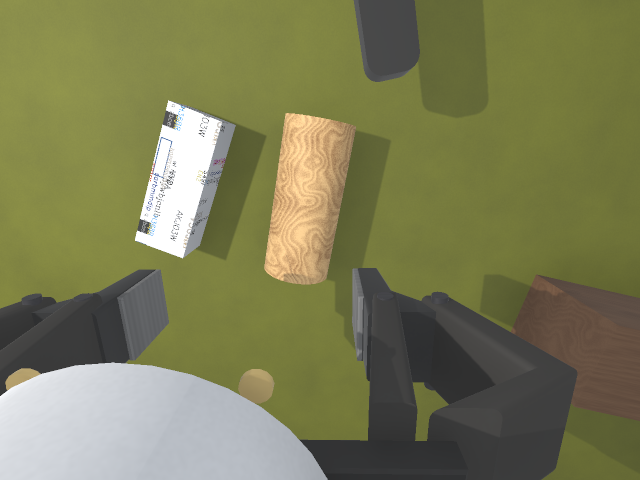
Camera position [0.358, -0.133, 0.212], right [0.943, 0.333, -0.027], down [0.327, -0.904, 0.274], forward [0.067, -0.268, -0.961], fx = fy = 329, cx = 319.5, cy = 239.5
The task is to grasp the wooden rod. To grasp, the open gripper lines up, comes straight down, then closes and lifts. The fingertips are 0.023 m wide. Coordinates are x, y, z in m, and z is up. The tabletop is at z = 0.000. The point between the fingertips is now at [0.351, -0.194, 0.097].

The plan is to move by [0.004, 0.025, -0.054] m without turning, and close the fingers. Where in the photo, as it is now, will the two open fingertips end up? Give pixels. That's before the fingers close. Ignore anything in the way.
[231, 212] and [370, 210]

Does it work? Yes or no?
No
